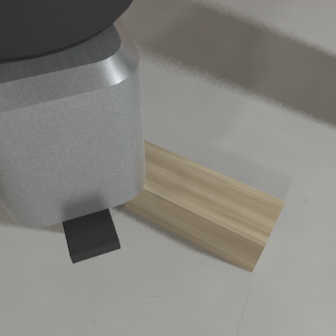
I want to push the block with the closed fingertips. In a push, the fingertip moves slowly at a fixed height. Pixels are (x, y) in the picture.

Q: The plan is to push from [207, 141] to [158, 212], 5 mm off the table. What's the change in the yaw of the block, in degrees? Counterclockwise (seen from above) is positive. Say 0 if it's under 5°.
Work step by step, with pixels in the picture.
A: In the picture, it goes mostly down.
The center of mass is at [192, 201]. Projected to the push's height, it's at [191, 212].
The push's line passes left of the center of mass.
Pushing down, left of the center of mass, turns it counterclockwise.
Answer: 40
